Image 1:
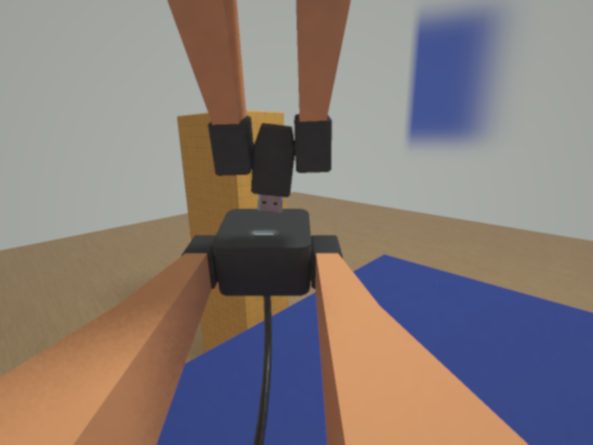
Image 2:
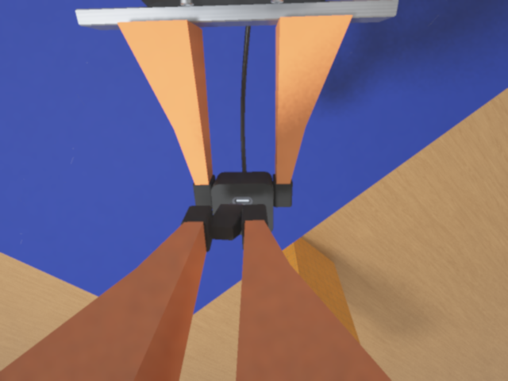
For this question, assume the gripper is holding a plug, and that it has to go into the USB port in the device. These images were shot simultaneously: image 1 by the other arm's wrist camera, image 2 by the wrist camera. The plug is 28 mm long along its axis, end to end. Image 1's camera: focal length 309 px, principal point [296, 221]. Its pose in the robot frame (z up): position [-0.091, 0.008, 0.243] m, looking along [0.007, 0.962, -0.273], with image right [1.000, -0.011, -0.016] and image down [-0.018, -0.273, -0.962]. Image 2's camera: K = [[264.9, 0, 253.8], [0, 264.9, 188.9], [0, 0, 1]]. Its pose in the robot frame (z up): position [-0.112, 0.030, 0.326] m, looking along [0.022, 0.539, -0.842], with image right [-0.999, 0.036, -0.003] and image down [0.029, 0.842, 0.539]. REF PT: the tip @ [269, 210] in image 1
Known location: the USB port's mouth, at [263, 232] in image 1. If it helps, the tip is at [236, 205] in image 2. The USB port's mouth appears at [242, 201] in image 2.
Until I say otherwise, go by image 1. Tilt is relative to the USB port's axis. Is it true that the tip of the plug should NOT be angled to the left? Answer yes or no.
yes
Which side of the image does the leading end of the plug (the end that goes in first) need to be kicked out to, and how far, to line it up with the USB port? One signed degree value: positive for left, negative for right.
-7°
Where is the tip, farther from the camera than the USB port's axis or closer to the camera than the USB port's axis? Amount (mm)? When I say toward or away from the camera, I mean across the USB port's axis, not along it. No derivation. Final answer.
closer, 2 mm
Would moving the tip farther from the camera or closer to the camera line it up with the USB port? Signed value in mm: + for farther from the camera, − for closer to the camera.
2
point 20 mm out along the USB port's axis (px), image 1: [260, 178]
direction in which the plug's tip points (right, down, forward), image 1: [-0.12, 0.88, 0.46]
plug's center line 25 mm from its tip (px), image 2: [223, 230]
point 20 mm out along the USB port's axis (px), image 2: [239, 219]
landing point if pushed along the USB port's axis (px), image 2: [237, 197]
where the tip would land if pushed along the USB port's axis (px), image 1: [270, 235]
